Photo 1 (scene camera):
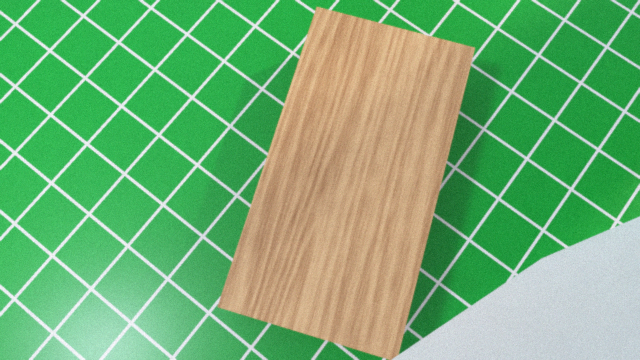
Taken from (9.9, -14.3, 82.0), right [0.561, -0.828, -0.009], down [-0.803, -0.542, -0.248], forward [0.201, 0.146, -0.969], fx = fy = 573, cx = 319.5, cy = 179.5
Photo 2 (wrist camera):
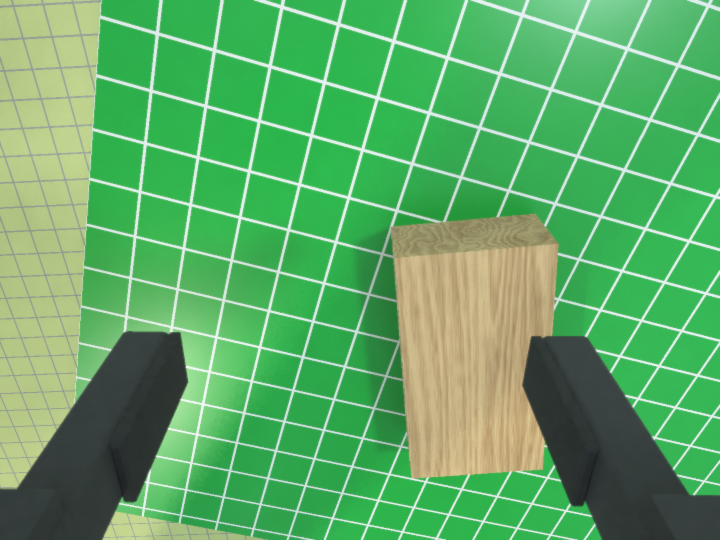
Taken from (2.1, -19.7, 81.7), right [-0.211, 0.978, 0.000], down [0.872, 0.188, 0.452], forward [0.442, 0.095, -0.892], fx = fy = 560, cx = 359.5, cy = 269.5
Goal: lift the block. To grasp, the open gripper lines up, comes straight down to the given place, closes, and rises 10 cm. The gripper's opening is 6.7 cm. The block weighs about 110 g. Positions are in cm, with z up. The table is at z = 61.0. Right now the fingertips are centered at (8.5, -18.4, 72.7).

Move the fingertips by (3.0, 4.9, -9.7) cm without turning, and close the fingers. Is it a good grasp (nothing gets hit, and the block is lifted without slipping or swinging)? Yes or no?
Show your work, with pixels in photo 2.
Open fingertips: (379, 293) and (553, 295)
Their height above the table: 2.0 cm
Way in: clear.
The fingers overlap it by 0.9 cm from their tips.
Width at the pads: 5.8 cm
Once gripped, the pads press on it about 5° from head-on.
Weight: about 110 g
Center of mass: (470, 353), 3.2 cm horizontally from the middle of where it's gripped
The pads can hold that.
Answer: Yes

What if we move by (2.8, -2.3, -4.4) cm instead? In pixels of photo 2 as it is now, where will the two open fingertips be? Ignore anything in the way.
(138, 330) and (373, 333)

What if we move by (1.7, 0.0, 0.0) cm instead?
(179, 423) and (497, 426)

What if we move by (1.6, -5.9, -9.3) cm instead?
(85, 207) and (278, 209)

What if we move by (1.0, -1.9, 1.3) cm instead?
(53, 425) and (423, 429)

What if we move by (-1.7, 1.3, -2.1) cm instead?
(276, 247) and (582, 251)

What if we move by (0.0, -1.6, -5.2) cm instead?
(179, 235) and (421, 238)

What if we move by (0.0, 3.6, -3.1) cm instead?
(361, 307) and (626, 310)
